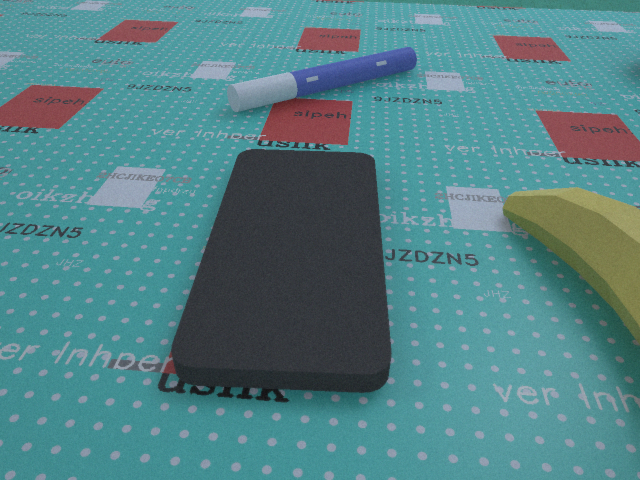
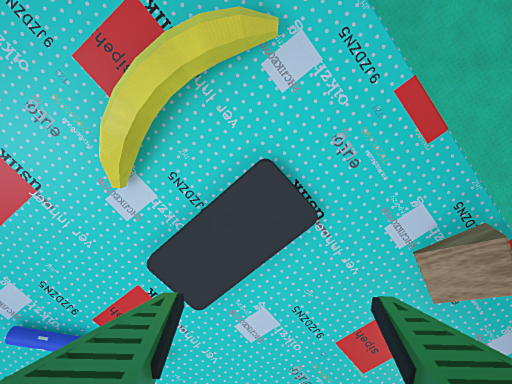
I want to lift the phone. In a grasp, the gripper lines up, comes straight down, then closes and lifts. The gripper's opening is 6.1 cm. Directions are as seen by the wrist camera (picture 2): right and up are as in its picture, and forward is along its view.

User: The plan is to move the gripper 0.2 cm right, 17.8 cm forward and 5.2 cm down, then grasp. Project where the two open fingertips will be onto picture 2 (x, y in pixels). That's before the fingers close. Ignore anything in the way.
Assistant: [231, 291] and [301, 292]

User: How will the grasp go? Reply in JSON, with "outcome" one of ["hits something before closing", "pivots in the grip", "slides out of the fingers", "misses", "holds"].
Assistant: {"outcome": "hits something before closing"}

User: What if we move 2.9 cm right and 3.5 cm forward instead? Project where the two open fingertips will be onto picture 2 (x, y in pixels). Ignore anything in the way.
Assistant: [267, 273] and [408, 275]

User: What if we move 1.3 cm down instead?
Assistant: [184, 340] and [371, 344]
